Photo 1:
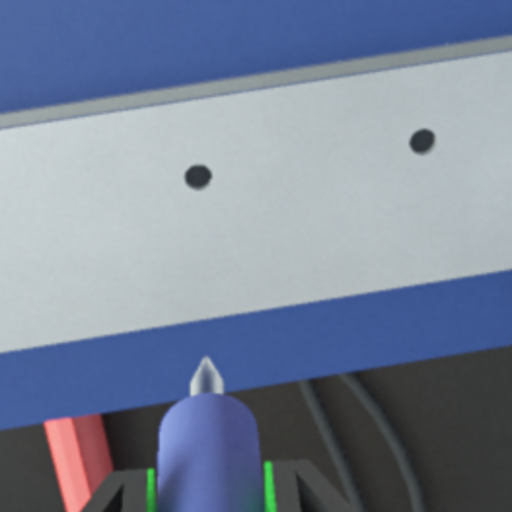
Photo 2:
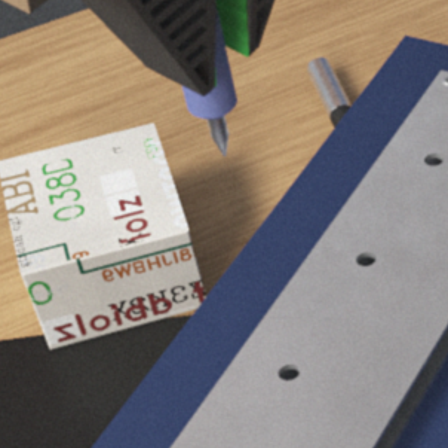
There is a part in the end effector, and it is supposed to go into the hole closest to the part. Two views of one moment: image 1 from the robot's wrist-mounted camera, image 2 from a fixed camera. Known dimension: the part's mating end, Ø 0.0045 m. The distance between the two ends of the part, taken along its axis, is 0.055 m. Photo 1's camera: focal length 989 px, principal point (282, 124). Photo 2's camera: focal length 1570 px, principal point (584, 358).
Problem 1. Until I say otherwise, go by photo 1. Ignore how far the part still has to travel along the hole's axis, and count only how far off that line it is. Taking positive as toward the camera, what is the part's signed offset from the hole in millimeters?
+5.3 mm
